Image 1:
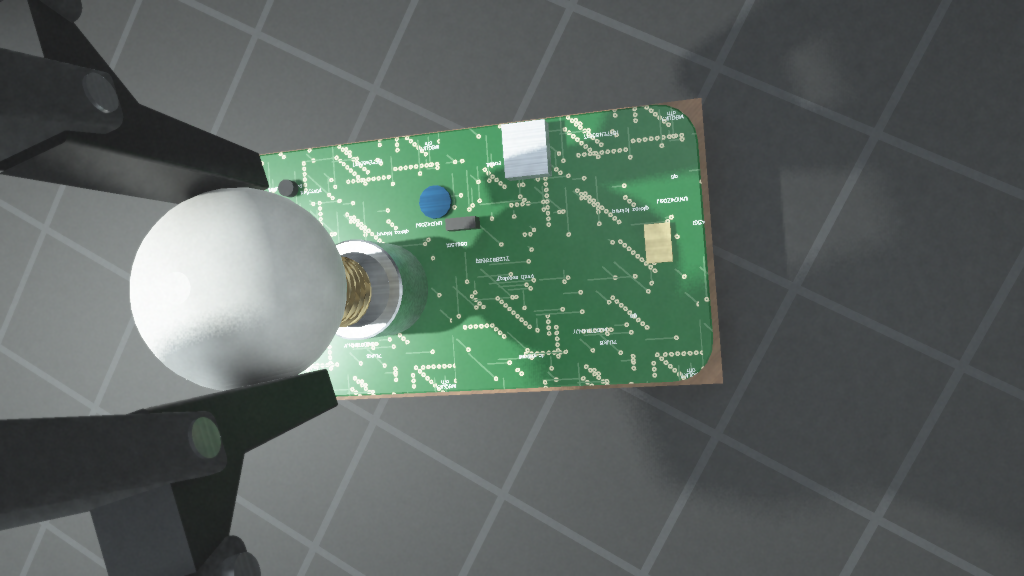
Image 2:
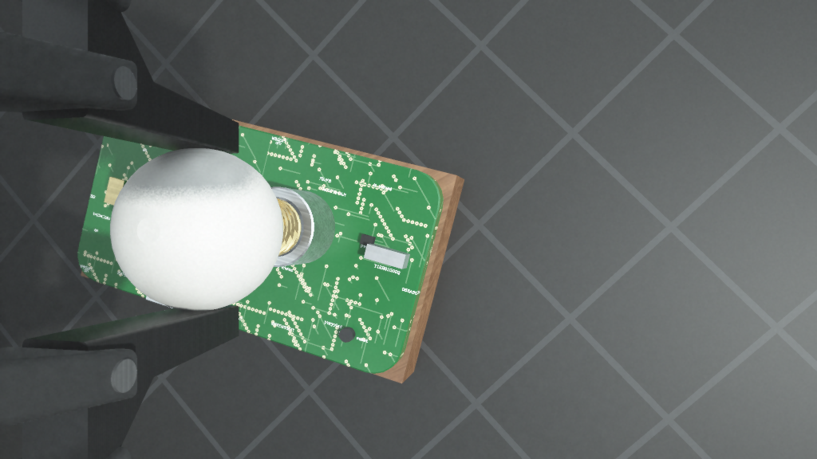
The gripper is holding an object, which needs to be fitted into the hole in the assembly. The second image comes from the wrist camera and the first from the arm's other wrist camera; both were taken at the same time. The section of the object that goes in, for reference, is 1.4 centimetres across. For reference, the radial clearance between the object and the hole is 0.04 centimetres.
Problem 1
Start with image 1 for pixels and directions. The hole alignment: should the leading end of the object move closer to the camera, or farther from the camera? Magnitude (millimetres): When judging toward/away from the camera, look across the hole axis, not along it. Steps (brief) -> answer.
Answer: Image 1: leading end at (339, 291), hole at (354, 289)
Image 2: leading end at (275, 227), hole at (275, 226)
Let g be the gap along the axis, d the offset away from image 1's camera, and s the offset downward in image 1
s ≈ 0.4 mm
In image 1 it looks 2.7 mm out along the axis: 0.42 g + 0.91 d = 2.7
In image 2 it looks 0.0 mm out along the axis: 0.44 g - 0.85 d - 0.28 s = 0.0
Solving: g = 3.2 mm, d = 1.5 mm
Final answer: Closer, 1.5 mm

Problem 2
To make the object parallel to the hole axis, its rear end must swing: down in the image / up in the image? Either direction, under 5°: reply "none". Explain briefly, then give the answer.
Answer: Leading end at (339, 291)
30 mm back along its center line: (250, 289)
If it were straight, that would be at (251, 292)
The difference has a component of 2.9 px up in the image
At about 6.52 px/mm, that's 2.9 / 6.52 = 0.4 mm
Its rear end leans asin(0.4 / 30) = 1° that way, so its leading end points down in the image
Final answer: none

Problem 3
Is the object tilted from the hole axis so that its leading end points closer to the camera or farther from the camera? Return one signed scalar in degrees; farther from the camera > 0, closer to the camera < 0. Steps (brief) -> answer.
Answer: If it were straight, the object would be seen about 26° from end-on
It's seen about 27° from end-on
Its rear end leans 27 - 26 = 1° farther from the camera, so its leading end points closer to the camera
Final answer: -1
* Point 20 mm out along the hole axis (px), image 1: (303, 289)
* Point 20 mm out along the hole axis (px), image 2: (233, 226)
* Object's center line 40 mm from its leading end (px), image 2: (174, 230)
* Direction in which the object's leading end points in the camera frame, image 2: [0.23, -0.02, 0.97]
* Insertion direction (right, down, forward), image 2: [0.24, 0.00, 0.97]
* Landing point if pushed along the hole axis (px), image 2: (281, 227)
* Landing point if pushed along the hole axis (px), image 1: (347, 291)
